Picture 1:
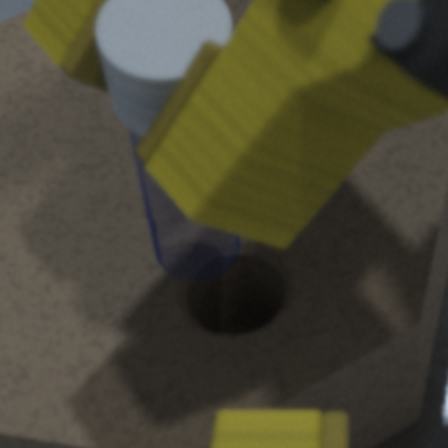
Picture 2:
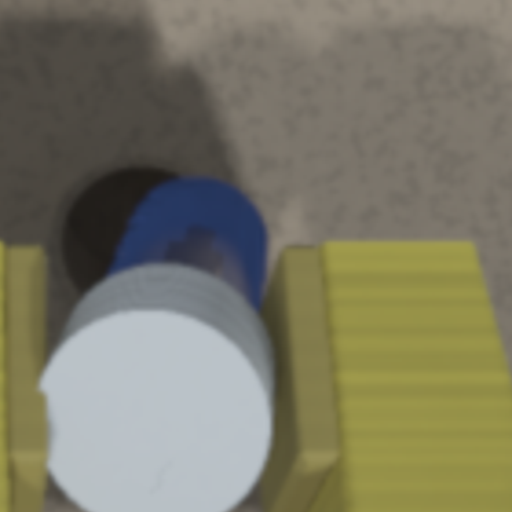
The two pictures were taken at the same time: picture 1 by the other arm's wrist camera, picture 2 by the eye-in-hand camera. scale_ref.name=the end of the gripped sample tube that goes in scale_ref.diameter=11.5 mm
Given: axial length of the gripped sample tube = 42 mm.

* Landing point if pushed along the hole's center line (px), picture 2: (193, 223)
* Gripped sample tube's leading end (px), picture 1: (197, 247)
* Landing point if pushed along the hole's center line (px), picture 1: (204, 276)
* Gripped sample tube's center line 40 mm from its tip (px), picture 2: (154, 410)
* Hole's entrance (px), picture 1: (234, 288)
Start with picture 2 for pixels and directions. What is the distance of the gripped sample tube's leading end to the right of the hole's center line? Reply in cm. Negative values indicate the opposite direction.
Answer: 0.43
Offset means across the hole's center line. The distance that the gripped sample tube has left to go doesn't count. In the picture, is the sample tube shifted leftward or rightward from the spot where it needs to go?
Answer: It's shifted rightward.
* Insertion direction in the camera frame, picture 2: [0.06, -0.21, 0.98]
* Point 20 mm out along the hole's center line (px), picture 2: (151, 318)
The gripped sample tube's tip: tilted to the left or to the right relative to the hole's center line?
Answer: Right
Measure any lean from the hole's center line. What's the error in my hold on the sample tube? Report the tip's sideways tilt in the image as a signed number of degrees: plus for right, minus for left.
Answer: 7°
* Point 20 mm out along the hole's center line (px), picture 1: (214, 191)
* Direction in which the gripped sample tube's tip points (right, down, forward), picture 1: [-0.03, 0.46, 0.89]
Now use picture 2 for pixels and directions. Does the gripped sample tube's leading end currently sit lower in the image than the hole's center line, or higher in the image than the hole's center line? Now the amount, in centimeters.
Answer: Higher, 0.22 cm
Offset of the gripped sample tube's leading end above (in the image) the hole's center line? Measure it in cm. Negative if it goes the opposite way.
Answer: 0.22
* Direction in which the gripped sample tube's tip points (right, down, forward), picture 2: [0.19, -0.21, 0.96]
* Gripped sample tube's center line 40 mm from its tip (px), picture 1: (166, 40)
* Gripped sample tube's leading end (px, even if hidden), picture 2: (198, 242)
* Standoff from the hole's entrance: 0.63 cm
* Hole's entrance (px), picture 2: (141, 247)
